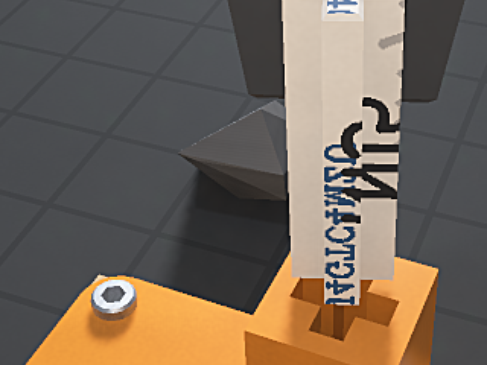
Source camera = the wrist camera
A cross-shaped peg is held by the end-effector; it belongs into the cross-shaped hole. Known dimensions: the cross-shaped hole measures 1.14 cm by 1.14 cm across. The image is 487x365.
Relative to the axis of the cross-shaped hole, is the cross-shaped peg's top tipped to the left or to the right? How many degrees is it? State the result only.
Left, 1°
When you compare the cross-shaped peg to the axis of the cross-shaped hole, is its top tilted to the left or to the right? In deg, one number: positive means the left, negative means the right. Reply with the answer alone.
1
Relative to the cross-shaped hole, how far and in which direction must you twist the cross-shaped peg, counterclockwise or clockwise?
Twist it 19° clockwise.
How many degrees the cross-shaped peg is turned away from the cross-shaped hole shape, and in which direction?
19° counterclockwise
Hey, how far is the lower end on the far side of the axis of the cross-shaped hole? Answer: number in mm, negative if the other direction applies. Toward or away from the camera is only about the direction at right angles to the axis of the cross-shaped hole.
3.0
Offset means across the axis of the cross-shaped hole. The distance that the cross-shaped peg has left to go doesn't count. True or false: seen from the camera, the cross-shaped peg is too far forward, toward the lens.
False
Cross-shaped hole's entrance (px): [344, 298]
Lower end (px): [342, 269]
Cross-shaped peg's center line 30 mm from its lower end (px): [343, 47]
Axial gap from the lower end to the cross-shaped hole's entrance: 1.4 mm
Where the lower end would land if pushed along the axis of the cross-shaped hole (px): [342, 279]
